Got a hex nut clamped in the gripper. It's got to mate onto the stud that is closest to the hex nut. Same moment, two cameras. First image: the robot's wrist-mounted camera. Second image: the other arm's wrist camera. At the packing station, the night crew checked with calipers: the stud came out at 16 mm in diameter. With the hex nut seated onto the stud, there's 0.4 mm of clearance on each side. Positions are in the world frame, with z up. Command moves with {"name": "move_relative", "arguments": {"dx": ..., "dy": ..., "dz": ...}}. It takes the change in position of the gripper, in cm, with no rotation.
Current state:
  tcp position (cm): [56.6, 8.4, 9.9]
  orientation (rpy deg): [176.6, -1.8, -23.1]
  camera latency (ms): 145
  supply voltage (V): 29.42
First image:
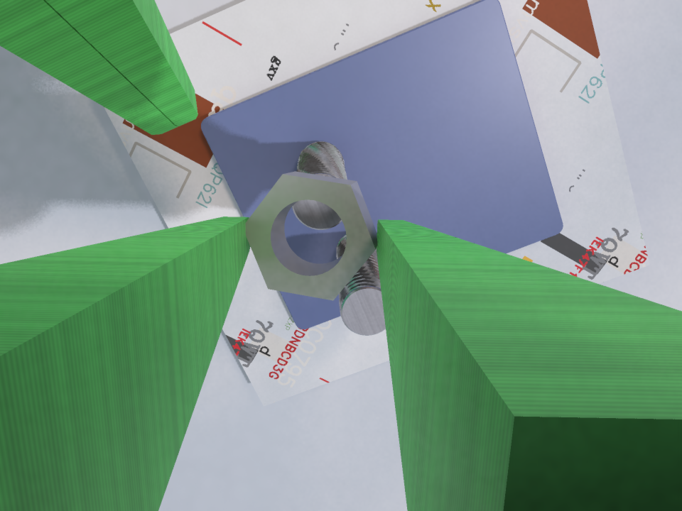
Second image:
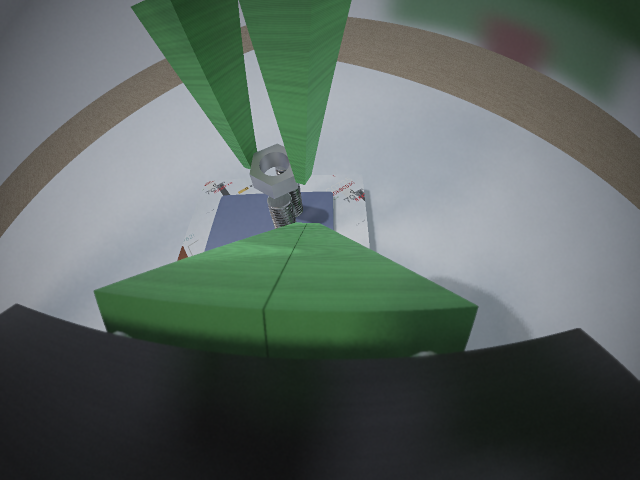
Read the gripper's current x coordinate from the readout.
56.6 cm
